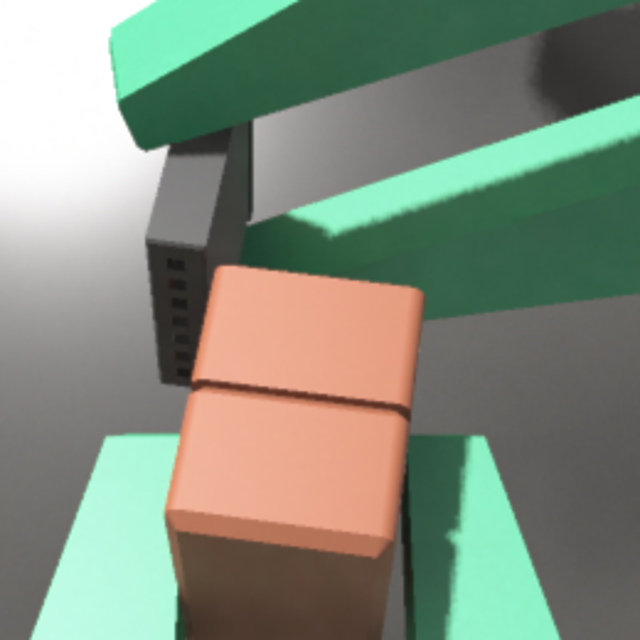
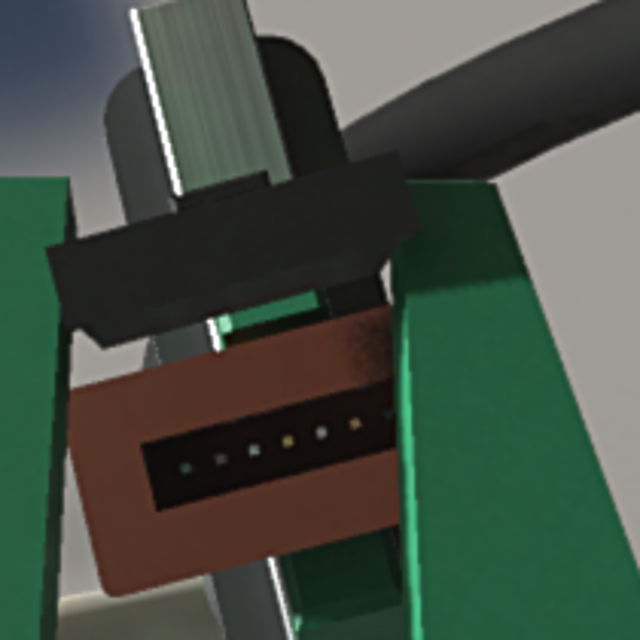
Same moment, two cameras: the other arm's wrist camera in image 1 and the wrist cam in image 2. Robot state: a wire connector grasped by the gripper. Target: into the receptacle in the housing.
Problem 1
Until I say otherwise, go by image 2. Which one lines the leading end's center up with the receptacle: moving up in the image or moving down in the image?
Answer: Down
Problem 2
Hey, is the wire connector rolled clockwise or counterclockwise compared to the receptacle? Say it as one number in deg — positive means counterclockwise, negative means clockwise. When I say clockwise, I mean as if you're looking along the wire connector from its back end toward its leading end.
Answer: 1.2
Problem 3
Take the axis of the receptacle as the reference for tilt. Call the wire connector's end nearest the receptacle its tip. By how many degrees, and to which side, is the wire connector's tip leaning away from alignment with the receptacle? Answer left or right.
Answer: 2.0 degrees, left
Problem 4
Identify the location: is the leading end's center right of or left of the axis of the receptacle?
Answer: Left
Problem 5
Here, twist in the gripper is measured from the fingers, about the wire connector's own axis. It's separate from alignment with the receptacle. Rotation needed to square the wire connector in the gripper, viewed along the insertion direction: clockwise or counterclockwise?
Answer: Clockwise
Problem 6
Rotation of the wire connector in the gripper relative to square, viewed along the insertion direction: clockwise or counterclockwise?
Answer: Counterclockwise
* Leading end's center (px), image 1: (180, 321)
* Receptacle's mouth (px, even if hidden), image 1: (317, 387)
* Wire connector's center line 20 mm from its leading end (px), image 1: (216, 165)
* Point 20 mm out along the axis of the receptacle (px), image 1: (344, 219)
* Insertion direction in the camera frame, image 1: [-0.15, 0.85, -0.50]
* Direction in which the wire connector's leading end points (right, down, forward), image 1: [-0.15, 0.84, -0.53]
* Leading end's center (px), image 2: (233, 279)
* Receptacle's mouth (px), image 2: (287, 441)
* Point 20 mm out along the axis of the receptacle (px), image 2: (286, 438)
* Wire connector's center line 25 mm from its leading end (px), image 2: (233, 240)
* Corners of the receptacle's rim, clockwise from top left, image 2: (139, 443), (417, 370), (436, 438), (156, 512)
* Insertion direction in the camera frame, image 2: [0.03, 0.17, 0.98]
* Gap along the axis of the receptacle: 0.005 m
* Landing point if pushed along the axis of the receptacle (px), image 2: (235, 285)
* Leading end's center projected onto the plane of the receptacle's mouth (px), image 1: (171, 363)
